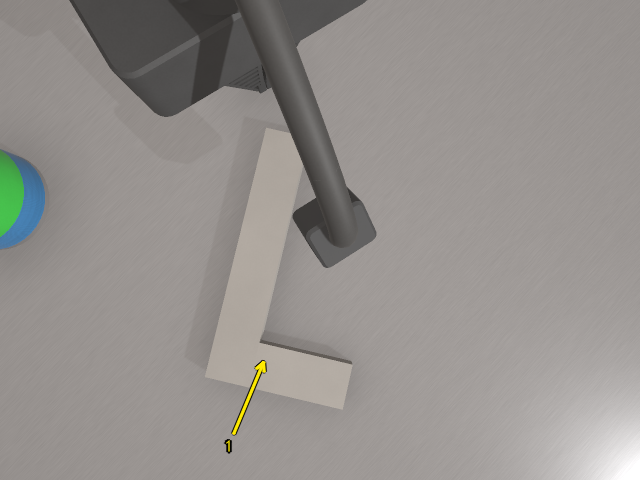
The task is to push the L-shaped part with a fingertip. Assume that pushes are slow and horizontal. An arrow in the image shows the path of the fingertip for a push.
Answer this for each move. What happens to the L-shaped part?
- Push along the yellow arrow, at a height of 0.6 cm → It slides along with almost no turn.
